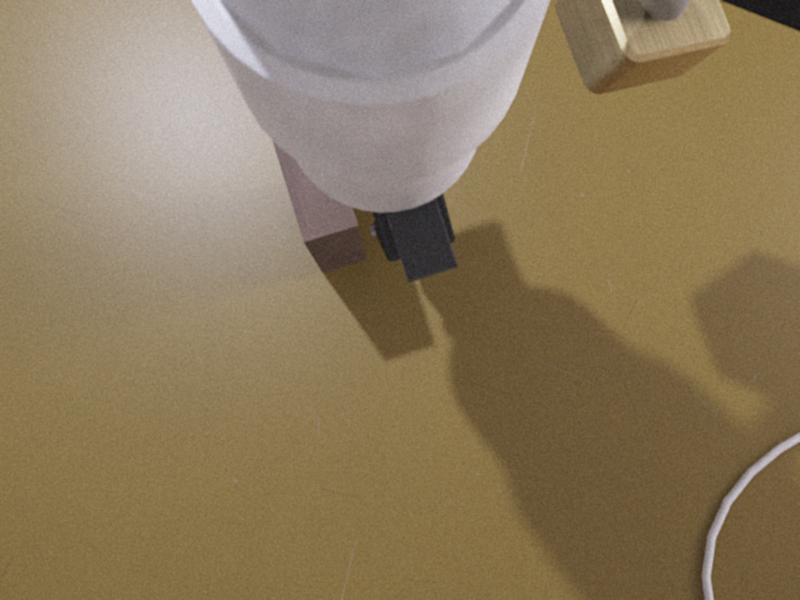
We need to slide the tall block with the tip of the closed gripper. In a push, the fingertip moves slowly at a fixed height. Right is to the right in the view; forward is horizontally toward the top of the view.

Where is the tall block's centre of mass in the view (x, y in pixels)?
(323, 204)
